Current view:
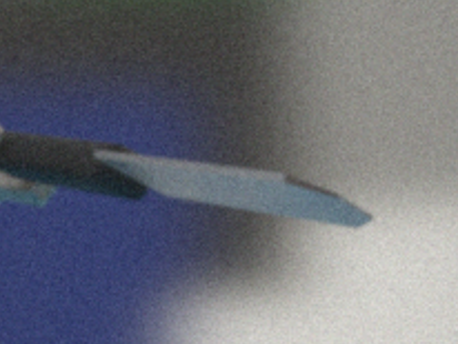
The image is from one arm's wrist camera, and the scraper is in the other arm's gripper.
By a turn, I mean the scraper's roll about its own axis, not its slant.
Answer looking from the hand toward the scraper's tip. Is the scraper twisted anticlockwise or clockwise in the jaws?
clockwise

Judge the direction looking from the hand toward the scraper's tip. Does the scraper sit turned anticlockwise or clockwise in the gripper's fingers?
clockwise
